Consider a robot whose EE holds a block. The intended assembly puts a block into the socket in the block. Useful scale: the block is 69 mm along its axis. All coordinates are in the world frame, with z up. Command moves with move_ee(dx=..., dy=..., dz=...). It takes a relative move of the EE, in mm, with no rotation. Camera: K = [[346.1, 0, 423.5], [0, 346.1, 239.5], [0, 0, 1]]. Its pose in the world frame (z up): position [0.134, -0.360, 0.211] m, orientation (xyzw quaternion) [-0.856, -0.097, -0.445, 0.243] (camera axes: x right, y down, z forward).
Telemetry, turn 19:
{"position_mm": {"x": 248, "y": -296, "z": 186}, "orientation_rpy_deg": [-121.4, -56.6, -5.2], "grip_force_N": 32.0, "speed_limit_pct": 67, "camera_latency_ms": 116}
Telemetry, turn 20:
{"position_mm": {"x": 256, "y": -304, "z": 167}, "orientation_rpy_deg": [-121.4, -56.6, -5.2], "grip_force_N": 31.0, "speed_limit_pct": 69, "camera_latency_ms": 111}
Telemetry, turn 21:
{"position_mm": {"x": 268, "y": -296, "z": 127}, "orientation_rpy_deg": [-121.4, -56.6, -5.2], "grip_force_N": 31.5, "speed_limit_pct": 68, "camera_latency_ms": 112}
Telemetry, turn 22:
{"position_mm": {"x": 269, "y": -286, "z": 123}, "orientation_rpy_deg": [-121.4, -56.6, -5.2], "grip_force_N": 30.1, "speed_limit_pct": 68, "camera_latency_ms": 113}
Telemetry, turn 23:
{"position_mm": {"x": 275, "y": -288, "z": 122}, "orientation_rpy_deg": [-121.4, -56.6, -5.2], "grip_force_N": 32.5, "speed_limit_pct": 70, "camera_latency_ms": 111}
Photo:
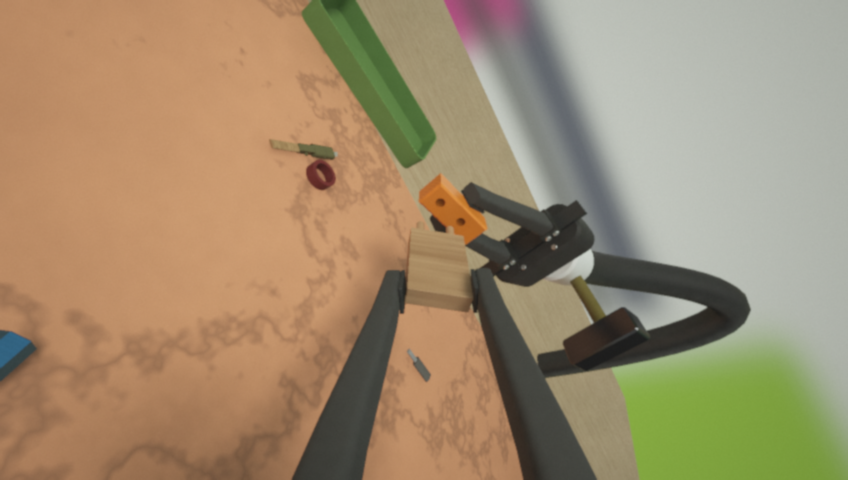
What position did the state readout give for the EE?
{"x": 275, "y": -288, "z": 122}
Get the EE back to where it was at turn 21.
move_ee(dx=-7, dy=-8, dz=5)
